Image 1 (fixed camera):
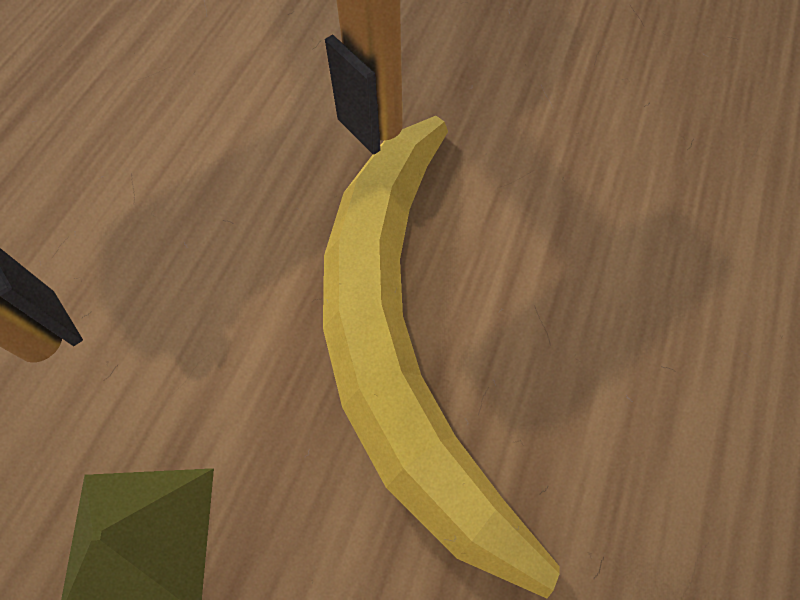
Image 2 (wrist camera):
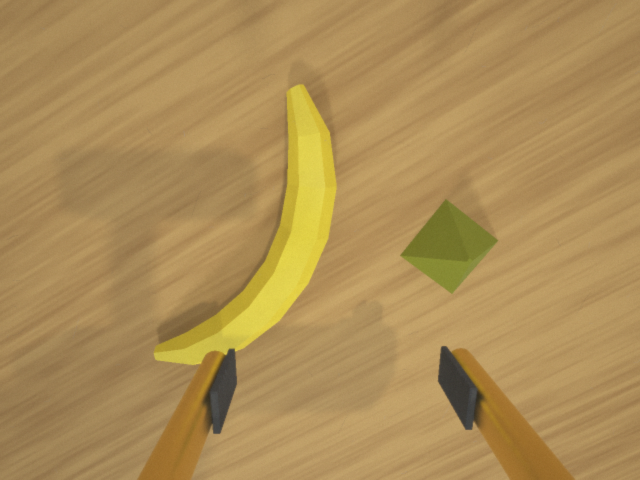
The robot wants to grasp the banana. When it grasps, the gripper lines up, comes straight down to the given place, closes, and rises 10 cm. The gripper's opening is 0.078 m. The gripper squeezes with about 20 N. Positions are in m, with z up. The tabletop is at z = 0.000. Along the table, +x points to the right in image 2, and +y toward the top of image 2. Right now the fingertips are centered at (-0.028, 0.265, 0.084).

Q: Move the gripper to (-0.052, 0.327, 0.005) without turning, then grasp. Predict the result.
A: It's held firmly, and lifts cleanly.

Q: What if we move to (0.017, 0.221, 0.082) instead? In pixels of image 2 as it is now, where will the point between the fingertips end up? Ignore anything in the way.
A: (441, 453)

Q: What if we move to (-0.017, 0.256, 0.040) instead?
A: (352, 329)
